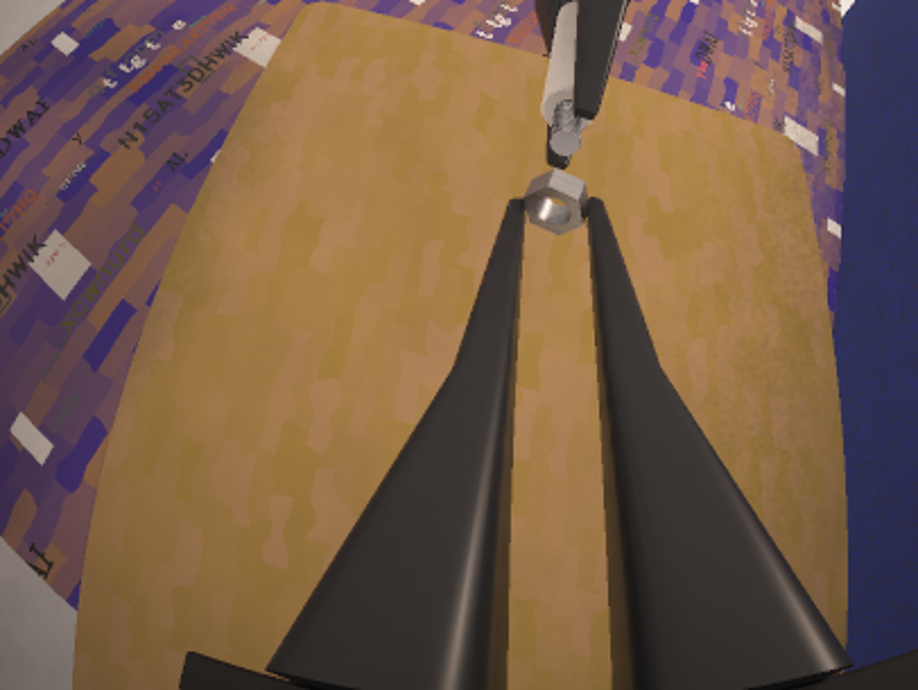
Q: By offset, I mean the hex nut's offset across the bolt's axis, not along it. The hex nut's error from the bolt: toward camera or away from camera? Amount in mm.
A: Away from camera, 2.9 mm.
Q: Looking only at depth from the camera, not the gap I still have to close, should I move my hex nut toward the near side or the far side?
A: Toward the near side.
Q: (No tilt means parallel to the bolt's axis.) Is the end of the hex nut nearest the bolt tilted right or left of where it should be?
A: right
